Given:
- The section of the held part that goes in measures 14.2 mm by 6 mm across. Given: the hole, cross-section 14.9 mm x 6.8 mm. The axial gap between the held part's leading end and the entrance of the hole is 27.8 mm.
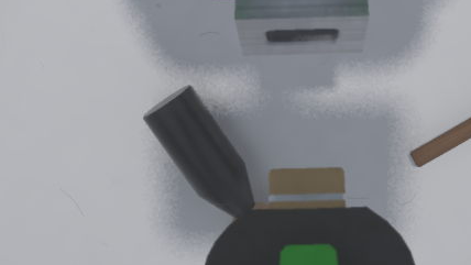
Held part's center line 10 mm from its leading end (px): x=307, y=222
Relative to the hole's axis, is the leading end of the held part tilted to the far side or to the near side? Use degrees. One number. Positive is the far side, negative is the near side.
-3
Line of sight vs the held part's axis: 80°
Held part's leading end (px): x=306, y=170
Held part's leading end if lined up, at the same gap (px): x=306, y=170
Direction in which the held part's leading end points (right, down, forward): [-0.02, -0.91, 0.42]
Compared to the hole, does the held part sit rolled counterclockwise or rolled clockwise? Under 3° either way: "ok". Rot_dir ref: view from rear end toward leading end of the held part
ok
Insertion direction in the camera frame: [-0.02, -0.89, 0.46]
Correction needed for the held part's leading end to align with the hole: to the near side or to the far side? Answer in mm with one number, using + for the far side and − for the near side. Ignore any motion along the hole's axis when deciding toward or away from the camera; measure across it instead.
0
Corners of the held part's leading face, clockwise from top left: x=270, y=168, x=342, y=166, x=340, y=172, x=271, y=173
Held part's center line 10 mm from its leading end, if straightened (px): x=307, y=222
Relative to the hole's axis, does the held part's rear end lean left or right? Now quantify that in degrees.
0°
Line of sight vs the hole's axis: 65°
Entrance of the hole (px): x=302, y=37
